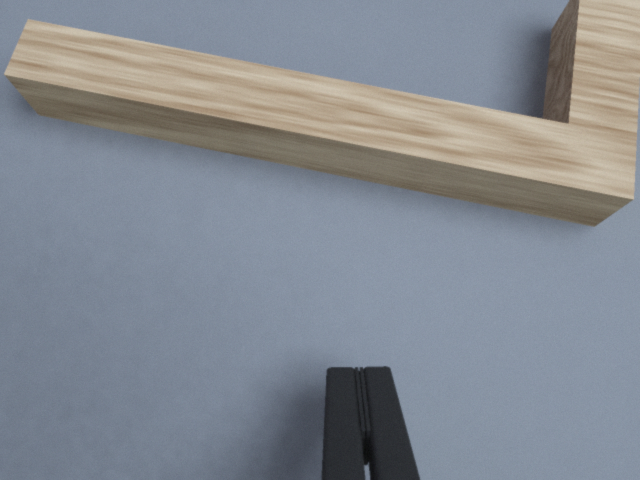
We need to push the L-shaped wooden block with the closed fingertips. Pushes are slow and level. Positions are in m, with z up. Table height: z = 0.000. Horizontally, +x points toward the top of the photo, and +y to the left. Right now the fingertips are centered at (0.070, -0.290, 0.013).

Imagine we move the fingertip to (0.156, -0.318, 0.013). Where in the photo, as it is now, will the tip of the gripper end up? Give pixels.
(463, 12)

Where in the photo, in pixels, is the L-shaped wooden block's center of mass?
(379, 114)

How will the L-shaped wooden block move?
It slides, and turns counterclockwise by about 25° (seen from above).
